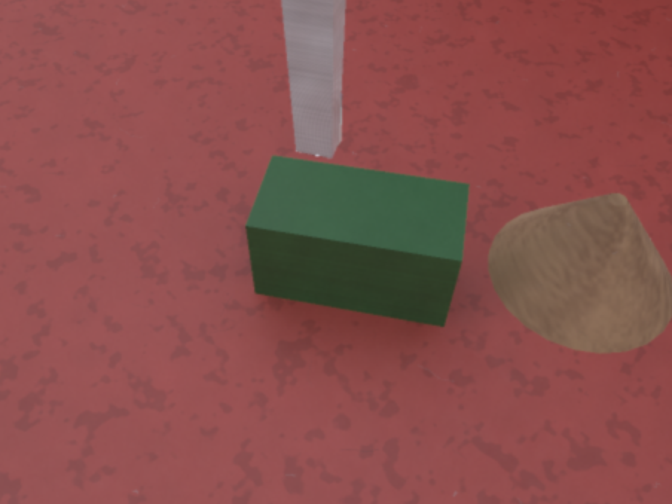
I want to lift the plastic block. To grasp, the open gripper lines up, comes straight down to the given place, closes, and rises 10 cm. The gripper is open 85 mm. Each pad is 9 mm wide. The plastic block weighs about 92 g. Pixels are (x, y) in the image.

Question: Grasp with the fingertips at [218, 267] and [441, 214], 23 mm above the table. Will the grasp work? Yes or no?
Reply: No
